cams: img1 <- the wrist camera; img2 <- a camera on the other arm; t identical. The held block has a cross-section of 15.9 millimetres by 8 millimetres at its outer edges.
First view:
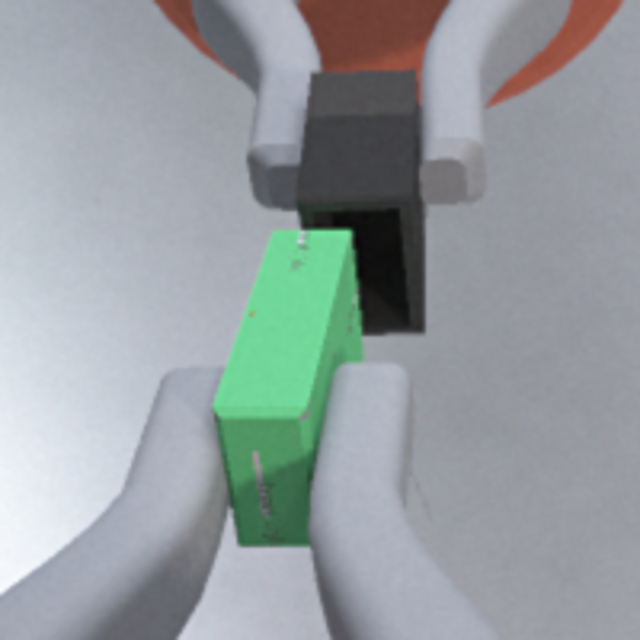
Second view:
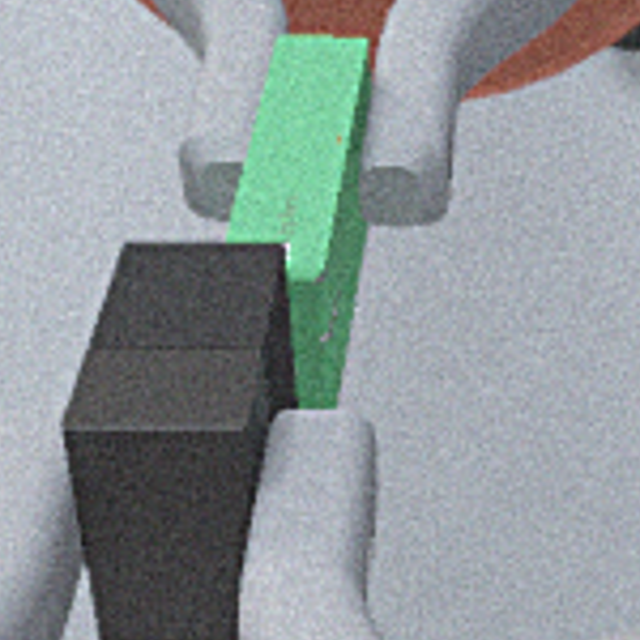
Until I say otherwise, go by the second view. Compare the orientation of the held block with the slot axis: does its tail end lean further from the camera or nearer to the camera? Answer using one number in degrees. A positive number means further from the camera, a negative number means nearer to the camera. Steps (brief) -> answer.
Tip at (279, 346)
30 mm back along its center line: (327, 117)
If it were straight, that would be at (313, 167)
The difference has a component of 54.8 px nearer to the camera
At about 9.65 px/mm, that's 54.8 / 9.65 = 5.7 mm
Its tail end leans asin(5.7 / 30) = 11° that way, so its tip points further from the camera
Answer: -11
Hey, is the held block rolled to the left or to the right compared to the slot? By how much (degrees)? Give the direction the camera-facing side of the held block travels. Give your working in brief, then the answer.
Across its tip, its midline runs from (237, 344) to (320, 348)
Matched to the slot, that would run from (237, 344) to (320, 347)
So it's rolled about 0°
Answer: 0 degrees
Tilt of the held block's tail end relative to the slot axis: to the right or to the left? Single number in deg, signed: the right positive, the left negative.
0
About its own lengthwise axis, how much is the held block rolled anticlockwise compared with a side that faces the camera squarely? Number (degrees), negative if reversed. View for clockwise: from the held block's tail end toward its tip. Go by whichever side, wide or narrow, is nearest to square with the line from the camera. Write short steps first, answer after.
Across its tip, its midline runs from (237, 344) to (320, 348)
Square to the camera, that would run from (237, 337) to (320, 355)
So it's rolled about 14° clockwise
Answer: -14
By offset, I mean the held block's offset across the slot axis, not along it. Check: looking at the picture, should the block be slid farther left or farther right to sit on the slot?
Farther left
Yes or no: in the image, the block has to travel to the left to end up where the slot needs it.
Yes
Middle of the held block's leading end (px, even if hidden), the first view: (320, 292)
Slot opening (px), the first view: (363, 271)
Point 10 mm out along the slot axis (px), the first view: (359, 336)
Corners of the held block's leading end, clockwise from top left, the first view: (281, 233), (345, 232), (357, 348), (297, 349)
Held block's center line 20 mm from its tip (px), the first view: (291, 403)
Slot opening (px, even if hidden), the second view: (217, 347)
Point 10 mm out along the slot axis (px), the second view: (233, 280)
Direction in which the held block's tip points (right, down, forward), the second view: [-0.06, 0.71, -0.70]
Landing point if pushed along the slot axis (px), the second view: (276, 359)
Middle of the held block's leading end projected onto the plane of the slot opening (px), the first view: (321, 281)
